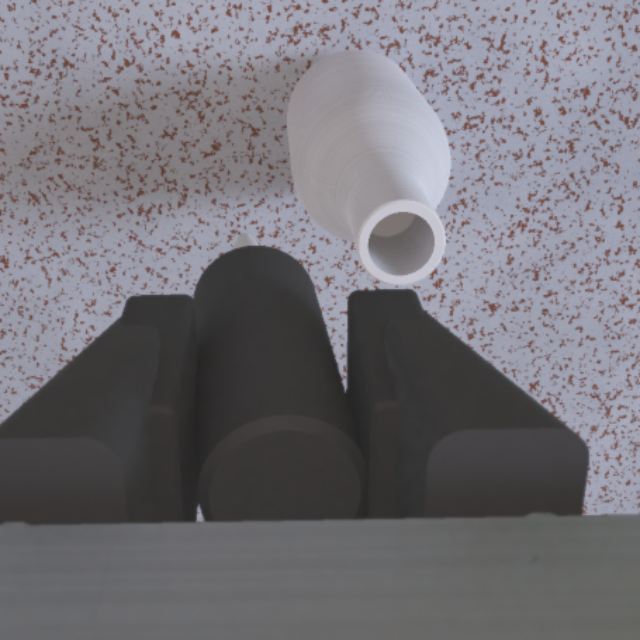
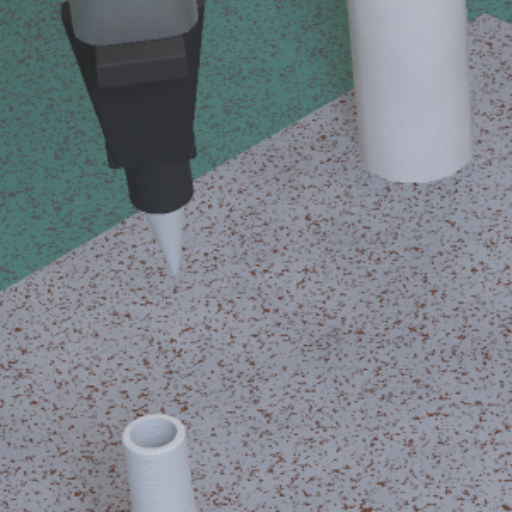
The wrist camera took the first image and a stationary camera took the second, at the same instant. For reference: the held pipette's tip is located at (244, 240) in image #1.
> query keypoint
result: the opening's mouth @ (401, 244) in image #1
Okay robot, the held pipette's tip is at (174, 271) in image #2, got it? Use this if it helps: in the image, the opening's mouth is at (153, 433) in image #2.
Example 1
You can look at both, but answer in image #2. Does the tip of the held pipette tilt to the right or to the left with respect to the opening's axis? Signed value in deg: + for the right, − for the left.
+2
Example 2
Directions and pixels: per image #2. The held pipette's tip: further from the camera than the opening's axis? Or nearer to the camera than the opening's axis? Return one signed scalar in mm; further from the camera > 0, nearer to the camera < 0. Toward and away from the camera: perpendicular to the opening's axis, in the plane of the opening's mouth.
+27.0
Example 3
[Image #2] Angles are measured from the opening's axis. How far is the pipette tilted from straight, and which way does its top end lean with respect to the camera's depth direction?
4 degrees, top end toward the camera
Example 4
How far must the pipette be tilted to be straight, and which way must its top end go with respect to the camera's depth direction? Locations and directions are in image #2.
4 degrees, top end away from the camera
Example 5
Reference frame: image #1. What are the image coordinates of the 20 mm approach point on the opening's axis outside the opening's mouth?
(416, 282)
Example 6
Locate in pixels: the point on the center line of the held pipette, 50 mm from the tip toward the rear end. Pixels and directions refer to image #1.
(269, 396)
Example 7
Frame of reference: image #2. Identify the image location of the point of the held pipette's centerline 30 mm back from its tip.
(158, 175)
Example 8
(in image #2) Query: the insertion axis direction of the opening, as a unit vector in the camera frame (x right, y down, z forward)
[0.07, 0.83, 0.55]
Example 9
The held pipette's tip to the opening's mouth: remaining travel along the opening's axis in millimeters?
28.6 mm
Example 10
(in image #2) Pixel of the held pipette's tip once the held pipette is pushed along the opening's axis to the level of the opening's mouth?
(186, 362)
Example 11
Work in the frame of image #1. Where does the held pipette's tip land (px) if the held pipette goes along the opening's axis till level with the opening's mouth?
(247, 189)
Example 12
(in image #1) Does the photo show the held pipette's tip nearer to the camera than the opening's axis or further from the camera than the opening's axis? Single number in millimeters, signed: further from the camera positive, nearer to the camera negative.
-15.3
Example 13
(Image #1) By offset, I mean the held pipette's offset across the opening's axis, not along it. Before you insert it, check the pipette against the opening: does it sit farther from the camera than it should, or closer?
Closer
